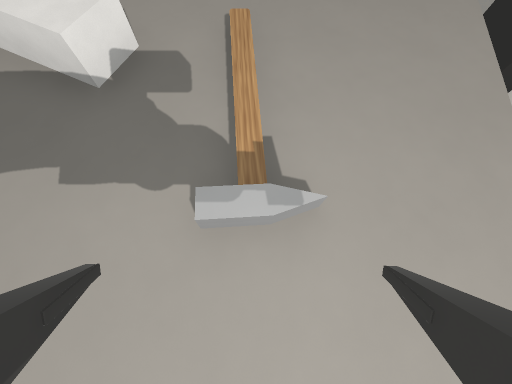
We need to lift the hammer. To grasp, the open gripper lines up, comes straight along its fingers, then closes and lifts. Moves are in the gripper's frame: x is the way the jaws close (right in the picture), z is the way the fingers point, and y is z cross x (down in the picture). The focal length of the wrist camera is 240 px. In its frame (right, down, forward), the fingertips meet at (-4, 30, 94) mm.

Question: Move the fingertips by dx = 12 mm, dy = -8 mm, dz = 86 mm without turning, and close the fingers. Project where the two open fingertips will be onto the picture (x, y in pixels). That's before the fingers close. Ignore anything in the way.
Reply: (187, 196) and (336, 198)

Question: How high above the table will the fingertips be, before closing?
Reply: 11 mm

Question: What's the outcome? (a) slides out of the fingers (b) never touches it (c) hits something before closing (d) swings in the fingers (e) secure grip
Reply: e
